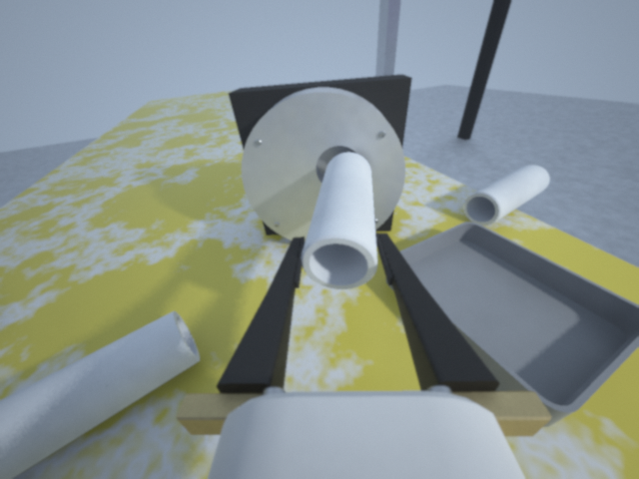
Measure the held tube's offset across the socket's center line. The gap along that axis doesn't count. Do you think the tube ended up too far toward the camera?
No

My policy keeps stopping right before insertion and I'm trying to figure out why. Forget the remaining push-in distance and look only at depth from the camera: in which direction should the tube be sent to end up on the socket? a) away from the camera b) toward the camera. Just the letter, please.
b

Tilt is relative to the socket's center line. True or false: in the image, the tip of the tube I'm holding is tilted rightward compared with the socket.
True

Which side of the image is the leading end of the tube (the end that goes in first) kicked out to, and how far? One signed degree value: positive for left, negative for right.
-5°

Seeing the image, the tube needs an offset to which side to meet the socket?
The left

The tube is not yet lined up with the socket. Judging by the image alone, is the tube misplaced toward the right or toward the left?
Toward the right

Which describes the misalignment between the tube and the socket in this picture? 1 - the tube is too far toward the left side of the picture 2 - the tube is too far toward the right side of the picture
2
